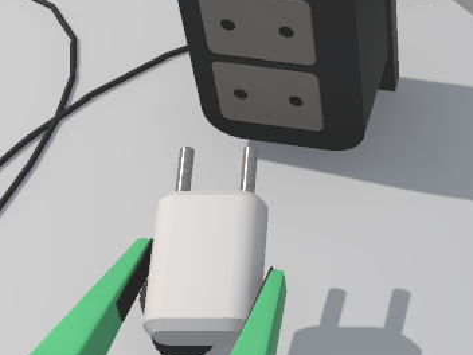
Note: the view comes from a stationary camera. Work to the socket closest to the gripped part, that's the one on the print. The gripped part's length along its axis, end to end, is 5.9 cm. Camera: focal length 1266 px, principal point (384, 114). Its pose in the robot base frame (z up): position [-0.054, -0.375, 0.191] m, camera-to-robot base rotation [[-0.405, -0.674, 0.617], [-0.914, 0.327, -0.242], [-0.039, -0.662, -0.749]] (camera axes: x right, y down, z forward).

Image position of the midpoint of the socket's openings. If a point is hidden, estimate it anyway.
(256, 28)

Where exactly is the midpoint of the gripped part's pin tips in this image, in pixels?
(219, 148)

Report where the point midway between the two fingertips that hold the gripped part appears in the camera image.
(213, 261)

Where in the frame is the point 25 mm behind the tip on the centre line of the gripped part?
(211, 225)

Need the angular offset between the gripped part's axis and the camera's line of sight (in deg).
62

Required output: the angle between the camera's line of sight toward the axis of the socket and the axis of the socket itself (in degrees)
48

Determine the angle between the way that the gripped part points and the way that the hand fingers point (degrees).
21

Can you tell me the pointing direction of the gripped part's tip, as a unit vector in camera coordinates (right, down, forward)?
[0.02, -0.87, 0.49]

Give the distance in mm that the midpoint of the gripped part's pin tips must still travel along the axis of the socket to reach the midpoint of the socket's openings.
42 mm

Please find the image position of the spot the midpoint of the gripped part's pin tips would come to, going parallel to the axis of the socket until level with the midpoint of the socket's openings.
(256, 49)

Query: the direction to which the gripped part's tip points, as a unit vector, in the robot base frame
[0.88, -0.42, 0.20]

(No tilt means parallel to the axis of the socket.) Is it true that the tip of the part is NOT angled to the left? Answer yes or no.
no

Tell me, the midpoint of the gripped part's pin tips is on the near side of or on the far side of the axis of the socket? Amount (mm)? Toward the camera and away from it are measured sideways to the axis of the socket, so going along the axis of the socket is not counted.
9 mm to the far side

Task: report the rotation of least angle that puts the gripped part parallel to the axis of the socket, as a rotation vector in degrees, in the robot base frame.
[7, 10, -10]

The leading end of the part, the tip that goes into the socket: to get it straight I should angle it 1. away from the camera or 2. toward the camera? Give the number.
1

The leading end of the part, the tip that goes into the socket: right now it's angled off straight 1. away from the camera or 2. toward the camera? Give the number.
2

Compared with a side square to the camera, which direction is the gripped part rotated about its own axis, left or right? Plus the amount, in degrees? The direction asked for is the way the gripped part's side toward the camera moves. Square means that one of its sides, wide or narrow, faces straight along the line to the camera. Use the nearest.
13° left
